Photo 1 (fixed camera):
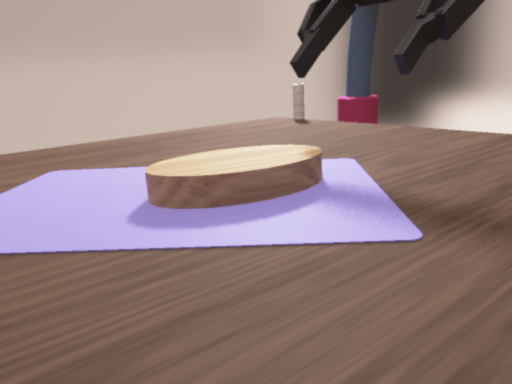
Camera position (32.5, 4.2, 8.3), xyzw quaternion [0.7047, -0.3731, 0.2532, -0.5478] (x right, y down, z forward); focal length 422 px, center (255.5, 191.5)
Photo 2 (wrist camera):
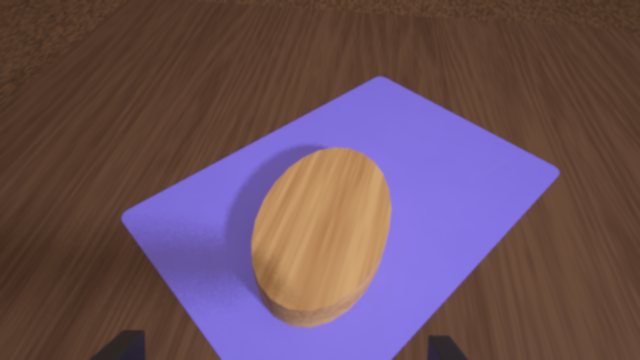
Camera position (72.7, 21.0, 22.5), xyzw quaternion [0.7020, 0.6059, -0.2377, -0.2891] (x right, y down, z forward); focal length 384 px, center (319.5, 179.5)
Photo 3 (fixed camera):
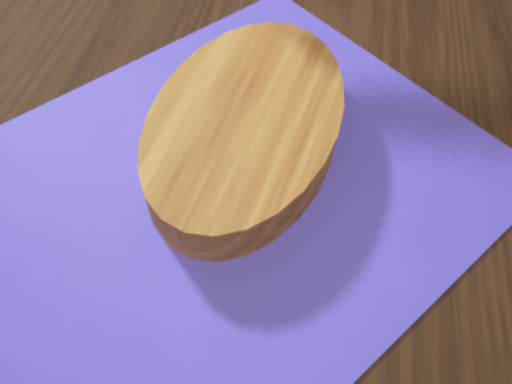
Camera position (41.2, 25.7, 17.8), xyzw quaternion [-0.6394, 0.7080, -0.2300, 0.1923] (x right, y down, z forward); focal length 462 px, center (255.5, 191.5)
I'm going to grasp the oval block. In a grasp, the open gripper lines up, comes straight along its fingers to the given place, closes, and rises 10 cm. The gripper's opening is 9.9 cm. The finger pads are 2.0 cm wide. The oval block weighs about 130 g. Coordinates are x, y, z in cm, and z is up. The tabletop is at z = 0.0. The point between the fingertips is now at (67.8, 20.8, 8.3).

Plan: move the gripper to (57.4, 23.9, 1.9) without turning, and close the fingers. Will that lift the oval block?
Yes.

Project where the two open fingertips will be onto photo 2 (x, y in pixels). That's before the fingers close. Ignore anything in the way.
(249, 225) and (398, 228)
